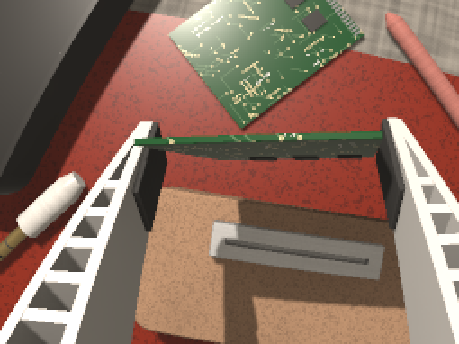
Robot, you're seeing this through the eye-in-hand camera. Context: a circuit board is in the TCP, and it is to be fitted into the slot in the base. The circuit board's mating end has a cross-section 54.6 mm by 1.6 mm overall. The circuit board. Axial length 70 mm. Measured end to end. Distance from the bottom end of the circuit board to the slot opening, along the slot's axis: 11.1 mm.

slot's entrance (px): (297, 252)
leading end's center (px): (296, 156)
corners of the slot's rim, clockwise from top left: (225, 238), (369, 258), (368, 264), (224, 244)
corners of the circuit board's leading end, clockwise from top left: (223, 156), (371, 153), (371, 157), (223, 160)
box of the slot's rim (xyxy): [224, 238, 369, 264]
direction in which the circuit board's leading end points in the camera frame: [0.12, 0.04, 0.99]
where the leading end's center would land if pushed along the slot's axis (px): (294, 157)
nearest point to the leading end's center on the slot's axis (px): (299, 257)
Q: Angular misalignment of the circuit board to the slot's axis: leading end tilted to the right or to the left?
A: right
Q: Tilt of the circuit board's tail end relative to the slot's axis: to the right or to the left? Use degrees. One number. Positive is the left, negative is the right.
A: 11
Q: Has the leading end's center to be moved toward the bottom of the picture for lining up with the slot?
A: yes
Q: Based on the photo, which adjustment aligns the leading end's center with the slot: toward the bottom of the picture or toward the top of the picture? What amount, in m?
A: 0.0357 m down
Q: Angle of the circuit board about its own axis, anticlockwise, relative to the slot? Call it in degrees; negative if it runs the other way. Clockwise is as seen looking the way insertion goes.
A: 10
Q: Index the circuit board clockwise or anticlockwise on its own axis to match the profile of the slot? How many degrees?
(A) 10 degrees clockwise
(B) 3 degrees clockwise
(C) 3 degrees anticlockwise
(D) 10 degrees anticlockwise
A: A
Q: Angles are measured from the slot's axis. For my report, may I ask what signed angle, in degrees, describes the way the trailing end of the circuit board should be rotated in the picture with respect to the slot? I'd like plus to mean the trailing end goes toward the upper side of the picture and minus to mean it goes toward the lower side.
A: -2°
